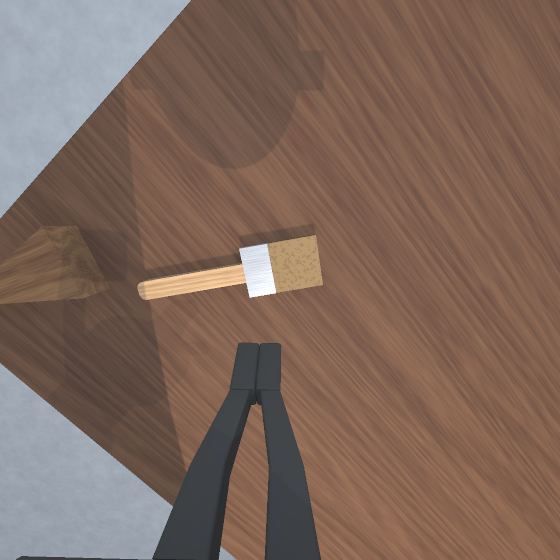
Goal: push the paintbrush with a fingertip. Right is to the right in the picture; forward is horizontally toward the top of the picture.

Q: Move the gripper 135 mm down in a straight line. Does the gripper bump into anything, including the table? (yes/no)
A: yes
